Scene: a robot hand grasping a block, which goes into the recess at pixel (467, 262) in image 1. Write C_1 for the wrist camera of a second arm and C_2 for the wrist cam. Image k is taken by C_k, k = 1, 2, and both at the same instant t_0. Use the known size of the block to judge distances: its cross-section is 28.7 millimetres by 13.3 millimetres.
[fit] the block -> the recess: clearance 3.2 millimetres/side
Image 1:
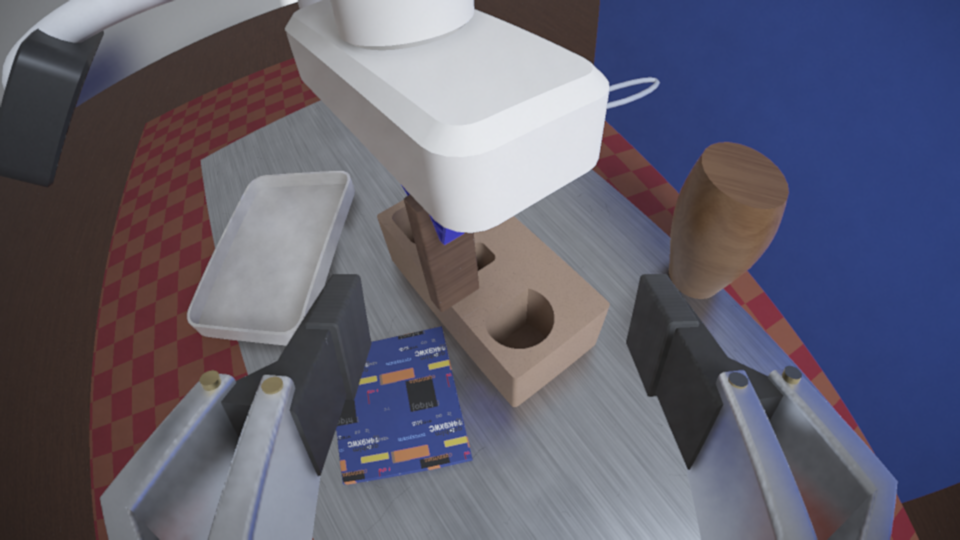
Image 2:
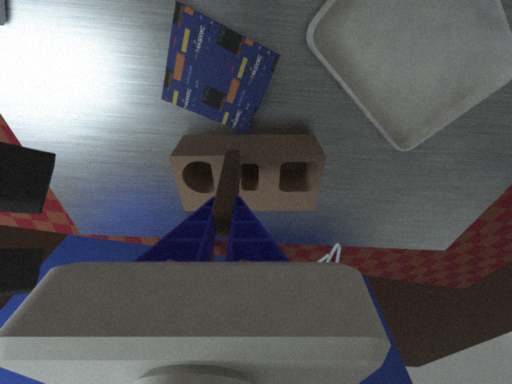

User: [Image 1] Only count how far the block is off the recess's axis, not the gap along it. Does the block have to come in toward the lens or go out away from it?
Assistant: out

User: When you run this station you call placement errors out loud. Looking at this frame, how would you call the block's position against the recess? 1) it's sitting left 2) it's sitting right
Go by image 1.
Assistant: 1

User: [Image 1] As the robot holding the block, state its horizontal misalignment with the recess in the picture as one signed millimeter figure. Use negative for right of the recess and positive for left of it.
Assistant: +10.8 mm
